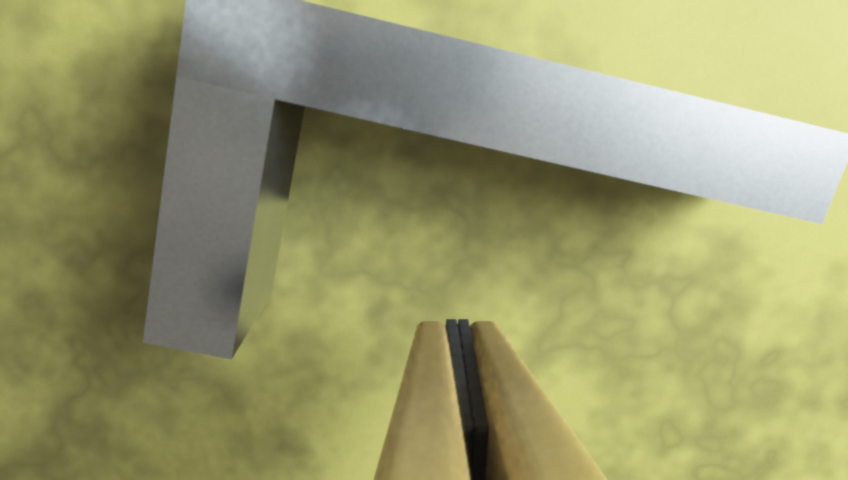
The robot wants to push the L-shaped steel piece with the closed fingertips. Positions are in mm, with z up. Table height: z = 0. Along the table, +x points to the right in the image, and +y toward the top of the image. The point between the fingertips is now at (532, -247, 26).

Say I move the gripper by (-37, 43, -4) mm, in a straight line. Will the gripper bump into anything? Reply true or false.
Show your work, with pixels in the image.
Path of the gripper's tip: (455, 350) to (238, 109)
Height above the table: 26 mm to 22 mm
After 37 mm, a finger hits the L-shaped steel piece at (260, 177).
Answer: true

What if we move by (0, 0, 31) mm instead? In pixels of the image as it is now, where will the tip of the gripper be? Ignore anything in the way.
(475, 449)
